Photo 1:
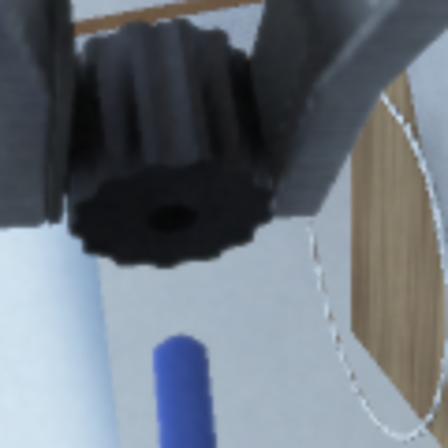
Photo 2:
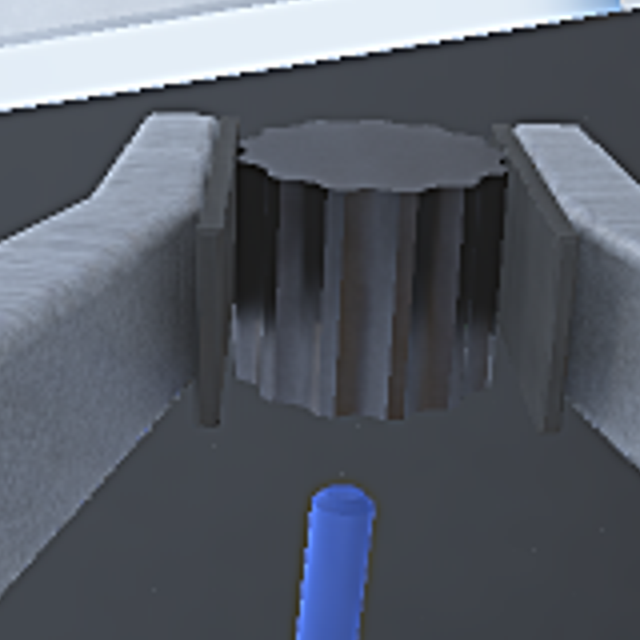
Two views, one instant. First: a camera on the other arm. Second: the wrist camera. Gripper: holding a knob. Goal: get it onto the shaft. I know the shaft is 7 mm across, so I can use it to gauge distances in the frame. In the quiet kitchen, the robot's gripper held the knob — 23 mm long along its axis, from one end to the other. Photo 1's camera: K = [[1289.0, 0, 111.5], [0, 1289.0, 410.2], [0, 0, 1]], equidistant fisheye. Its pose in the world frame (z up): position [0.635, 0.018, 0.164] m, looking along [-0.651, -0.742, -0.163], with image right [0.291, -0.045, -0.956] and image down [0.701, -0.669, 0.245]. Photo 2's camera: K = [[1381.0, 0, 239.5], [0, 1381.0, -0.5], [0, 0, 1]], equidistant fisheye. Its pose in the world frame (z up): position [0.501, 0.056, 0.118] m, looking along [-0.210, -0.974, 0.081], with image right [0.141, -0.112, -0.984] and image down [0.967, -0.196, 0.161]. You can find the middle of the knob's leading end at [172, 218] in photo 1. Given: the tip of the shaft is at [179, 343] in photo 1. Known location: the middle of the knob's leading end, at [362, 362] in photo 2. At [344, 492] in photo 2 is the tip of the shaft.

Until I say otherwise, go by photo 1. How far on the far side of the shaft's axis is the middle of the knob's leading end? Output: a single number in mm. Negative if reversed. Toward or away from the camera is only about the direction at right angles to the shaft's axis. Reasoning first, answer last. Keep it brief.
Photo 1: leading end at [172, 218], shaft at [179, 343]
Photo 2: leading end at [362, 362], shaft at [344, 492]
Let g be the gap along the axis, d the offset away from photo 1's camera, and s the offset to the right in photo 1
s ≈ 0.7 mm
In photo 1 it looks 16.6 mm out along the axis: 0.85 g - 0.53 d = 16.6
In photo 2 it looks 13.9 mm out along the axis: 0.93 g + 0.37 d - 0.03 s = 13.9
Solving: g = 16.7 mm, d = -4.5 mm
So: -4.5

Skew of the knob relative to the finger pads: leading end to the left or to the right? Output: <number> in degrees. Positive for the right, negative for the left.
0

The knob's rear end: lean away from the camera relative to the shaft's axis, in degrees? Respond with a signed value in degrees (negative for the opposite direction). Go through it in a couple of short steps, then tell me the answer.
Leading end at [172, 218]
20 mm back along its center line: [155, 97]
If it were straight, that would be at [161, 108]
The difference has a component of 12.2 px nearer to the camera
At about 4.79 px/mm, that's 12.2 / 4.79 = 2.5 mm
Its rear end leans asin(2.5 / 20) = 7° that way, so its leading end points further from the camera
So: -7

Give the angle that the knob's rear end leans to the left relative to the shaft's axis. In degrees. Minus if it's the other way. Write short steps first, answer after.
Leading end at [172, 218]
20 mm back along its center line: [155, 97]
If it were straight, that would be at [161, 108]
The difference has a component of 5.0 px to the left
At about 7.1 px/mm, that's 5.0 / 7.1 = 0.7 mm
Its rear end leans asin(0.7 / 20) = 2° that way, so its leading end points to the right
So: 2

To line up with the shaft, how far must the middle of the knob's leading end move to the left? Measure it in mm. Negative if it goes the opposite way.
0.7
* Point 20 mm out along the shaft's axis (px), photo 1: [167, 220]
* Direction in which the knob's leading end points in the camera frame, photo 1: [0.10, 0.92, -0.38]
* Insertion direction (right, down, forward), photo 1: [0.05, 0.87, -0.49]
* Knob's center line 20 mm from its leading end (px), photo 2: [371, 181]
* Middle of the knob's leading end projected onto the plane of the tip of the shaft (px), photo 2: [345, 507]
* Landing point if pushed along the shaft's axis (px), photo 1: [182, 324]
